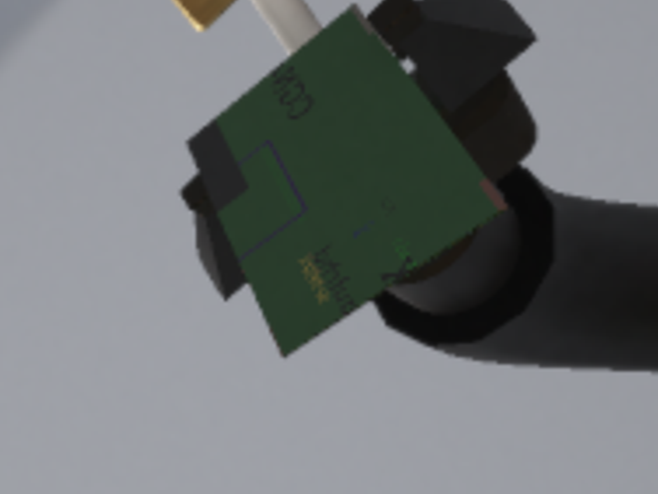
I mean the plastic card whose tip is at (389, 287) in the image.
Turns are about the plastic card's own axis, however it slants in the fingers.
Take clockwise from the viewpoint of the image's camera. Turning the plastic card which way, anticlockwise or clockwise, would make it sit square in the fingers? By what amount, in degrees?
anticlockwise, 6°
